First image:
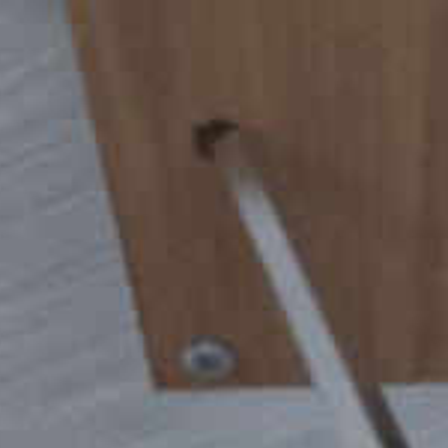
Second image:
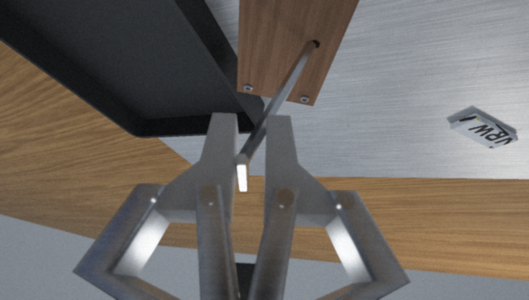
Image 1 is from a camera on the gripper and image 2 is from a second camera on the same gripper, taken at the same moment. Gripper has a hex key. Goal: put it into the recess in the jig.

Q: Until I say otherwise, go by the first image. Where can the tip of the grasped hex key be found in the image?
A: [238, 148]
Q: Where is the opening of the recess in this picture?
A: [221, 142]
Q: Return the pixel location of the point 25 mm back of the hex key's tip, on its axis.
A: [353, 400]
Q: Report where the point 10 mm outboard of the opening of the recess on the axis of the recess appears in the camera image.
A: [224, 242]
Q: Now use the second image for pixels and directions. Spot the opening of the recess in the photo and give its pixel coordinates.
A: [314, 44]
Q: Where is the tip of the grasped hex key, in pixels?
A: [311, 45]
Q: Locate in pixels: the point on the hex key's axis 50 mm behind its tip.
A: [249, 149]
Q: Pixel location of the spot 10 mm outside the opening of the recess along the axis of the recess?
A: [311, 64]
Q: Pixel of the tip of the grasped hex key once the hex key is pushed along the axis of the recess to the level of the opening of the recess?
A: [311, 43]
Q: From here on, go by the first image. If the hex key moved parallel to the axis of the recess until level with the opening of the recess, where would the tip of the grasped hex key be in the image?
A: [238, 141]
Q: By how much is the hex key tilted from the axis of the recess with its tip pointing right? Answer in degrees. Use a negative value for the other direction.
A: -17
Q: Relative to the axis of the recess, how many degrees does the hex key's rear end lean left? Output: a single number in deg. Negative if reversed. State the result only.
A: -17
